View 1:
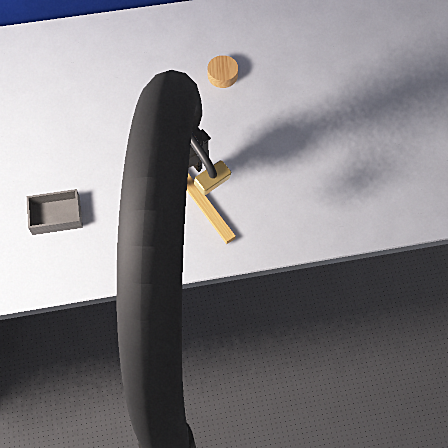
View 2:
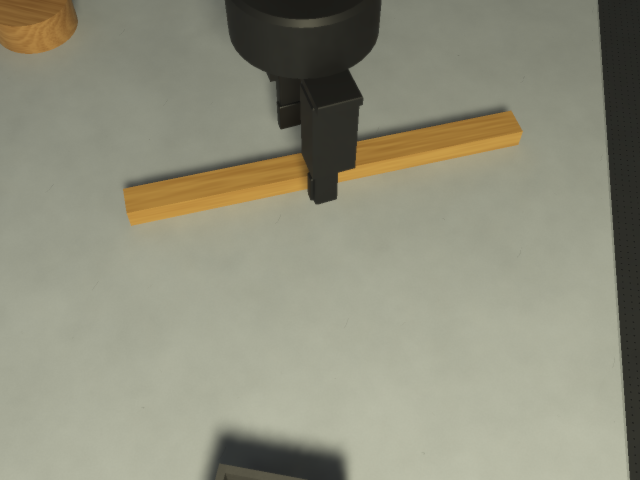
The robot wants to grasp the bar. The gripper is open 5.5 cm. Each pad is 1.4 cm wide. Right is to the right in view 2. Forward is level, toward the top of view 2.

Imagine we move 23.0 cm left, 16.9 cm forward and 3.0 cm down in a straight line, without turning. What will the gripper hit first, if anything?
The cylinder
